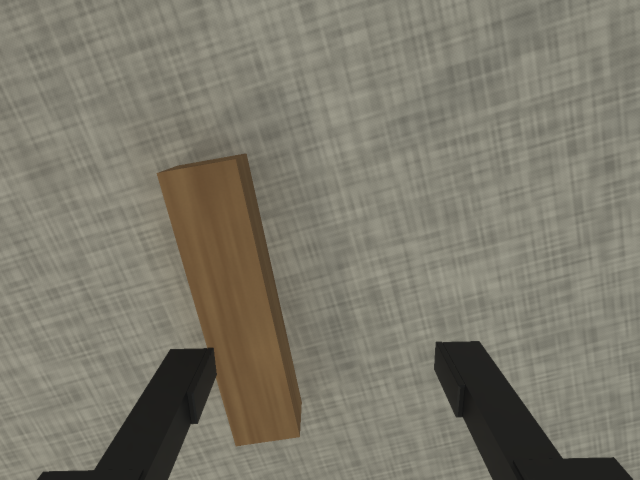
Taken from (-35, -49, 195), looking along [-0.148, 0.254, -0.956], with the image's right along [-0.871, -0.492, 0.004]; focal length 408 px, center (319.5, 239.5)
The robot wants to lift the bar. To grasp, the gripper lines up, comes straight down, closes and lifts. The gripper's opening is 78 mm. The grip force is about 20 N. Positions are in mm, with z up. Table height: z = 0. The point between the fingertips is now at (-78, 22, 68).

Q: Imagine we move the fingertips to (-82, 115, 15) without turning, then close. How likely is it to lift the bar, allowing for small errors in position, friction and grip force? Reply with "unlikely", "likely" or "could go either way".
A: unlikely

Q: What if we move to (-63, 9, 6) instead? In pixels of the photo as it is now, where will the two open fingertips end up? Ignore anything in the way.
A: (231, 254) and (390, 249)
